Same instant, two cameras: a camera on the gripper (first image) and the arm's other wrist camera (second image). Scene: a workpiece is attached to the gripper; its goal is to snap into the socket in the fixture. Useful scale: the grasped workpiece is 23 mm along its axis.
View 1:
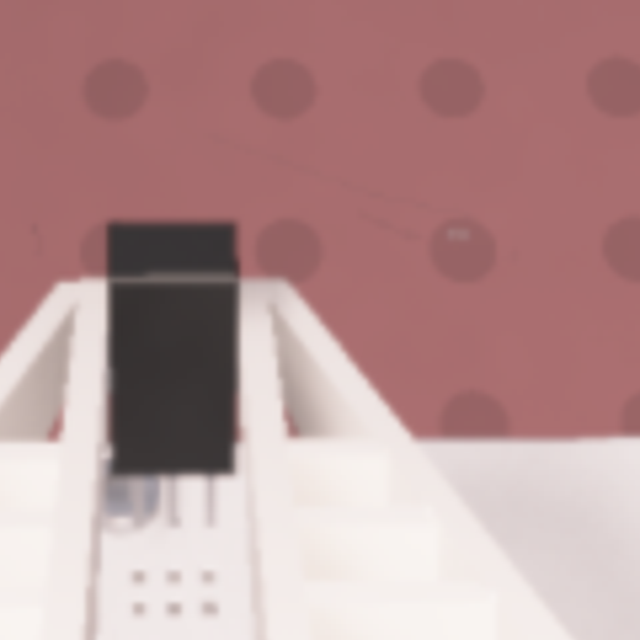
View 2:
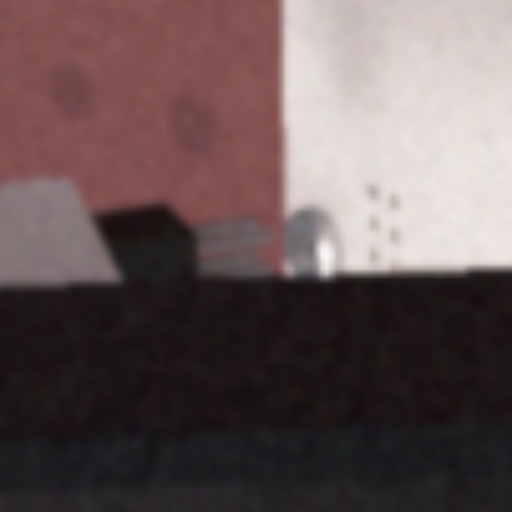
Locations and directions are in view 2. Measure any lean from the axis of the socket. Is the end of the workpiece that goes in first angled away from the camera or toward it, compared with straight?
toward

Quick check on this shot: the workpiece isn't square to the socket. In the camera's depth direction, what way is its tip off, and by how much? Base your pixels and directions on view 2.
Toward the camera, 11°

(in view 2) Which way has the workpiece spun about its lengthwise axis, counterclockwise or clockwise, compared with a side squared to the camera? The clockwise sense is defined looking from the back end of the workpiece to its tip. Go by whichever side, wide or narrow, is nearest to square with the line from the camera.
clockwise
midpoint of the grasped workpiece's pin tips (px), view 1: (174, 510)
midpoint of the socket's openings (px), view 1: (174, 591)
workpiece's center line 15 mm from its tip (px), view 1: (173, 345)
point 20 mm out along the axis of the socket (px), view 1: (174, 428)
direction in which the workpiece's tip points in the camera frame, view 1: [0.00, 0.89, 0.46]
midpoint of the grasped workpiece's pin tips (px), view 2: (264, 262)
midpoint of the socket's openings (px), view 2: (382, 229)
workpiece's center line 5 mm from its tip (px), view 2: (198, 273)
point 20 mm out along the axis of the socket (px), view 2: (147, 294)
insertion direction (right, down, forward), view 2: [0.87, -0.12, 0.47]
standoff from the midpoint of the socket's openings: 10.4 mm
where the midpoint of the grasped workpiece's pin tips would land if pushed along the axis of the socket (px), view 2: (382, 229)
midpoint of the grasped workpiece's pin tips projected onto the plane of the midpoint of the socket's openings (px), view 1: (174, 591)
